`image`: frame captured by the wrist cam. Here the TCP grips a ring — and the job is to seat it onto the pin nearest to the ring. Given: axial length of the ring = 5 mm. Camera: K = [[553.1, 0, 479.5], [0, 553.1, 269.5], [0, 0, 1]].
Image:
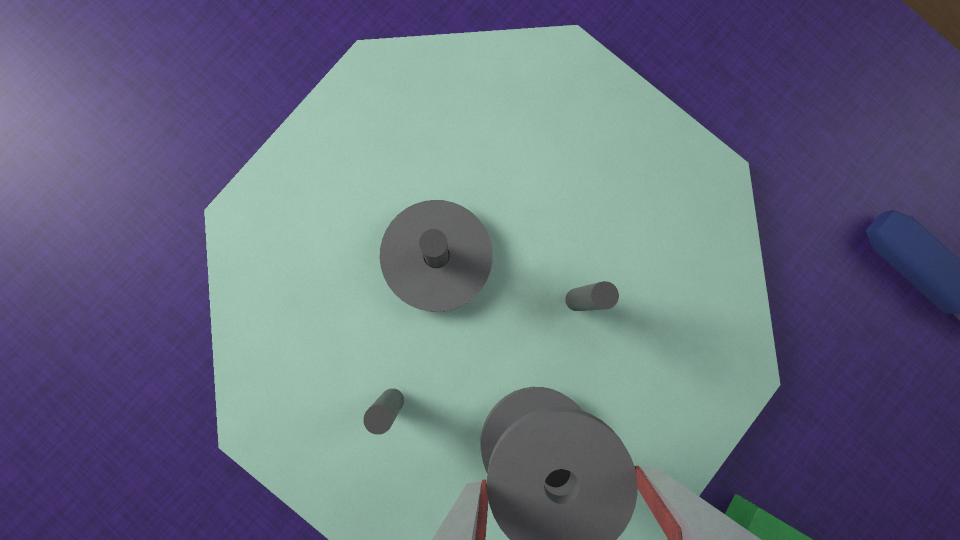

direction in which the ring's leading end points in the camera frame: [0.05, 0.00, 1.00]
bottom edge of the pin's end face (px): [556, 487]
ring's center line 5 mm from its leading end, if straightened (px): [563, 484]
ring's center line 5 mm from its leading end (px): [561, 486]
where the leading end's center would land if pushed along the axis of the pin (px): [554, 471]
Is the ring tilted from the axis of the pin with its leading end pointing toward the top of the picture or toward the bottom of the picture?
up
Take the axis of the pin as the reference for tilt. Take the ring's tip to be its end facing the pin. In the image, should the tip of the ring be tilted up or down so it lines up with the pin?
down
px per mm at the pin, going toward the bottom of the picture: 3.8
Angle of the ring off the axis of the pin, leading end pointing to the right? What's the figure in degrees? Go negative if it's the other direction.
5.6
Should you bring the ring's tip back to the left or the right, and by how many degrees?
The left, 5.6°
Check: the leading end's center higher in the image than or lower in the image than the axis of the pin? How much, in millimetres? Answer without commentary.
0.2 mm higher
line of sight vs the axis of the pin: 18.2°
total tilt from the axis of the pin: 7.6°
